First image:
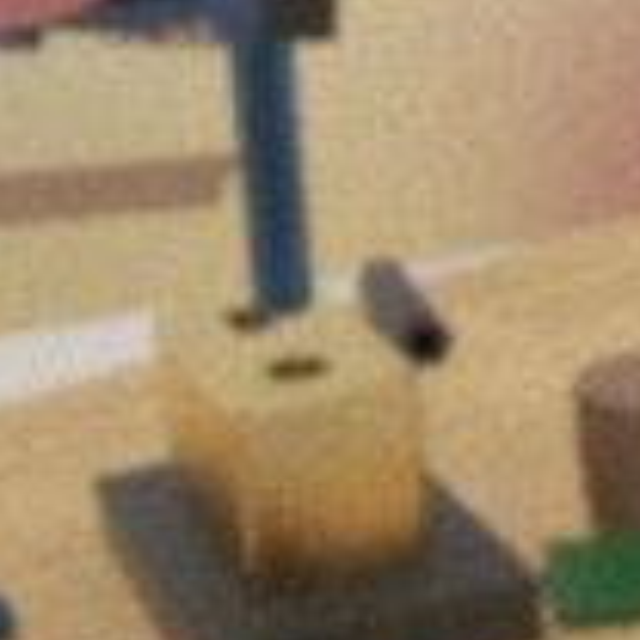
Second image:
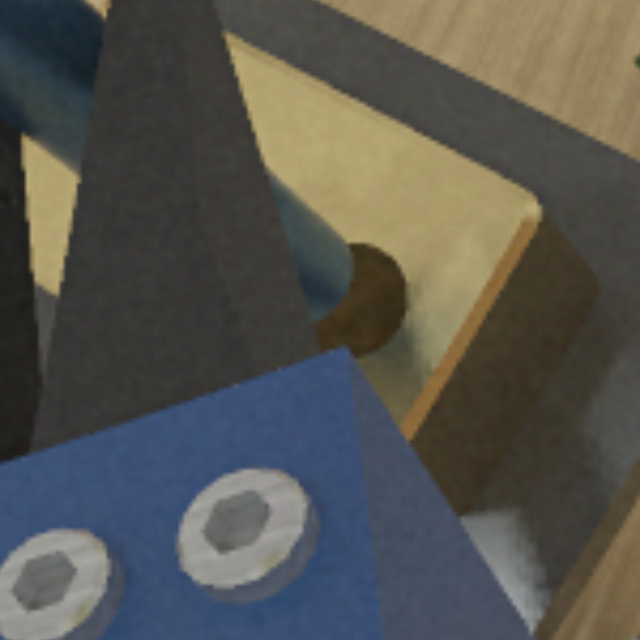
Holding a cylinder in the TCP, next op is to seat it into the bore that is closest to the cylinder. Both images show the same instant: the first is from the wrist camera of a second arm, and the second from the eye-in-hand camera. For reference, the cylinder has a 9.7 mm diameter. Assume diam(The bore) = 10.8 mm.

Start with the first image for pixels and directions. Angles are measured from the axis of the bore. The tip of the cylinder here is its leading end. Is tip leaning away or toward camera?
toward
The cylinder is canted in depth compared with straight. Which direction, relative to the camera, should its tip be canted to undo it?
Away from the camera
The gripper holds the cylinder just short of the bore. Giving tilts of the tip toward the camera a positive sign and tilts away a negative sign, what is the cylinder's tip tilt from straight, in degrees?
+8°
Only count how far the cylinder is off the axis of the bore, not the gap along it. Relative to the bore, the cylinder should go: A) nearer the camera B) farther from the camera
A
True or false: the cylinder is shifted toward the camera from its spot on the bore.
False
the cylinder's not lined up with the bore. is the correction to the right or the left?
to the right
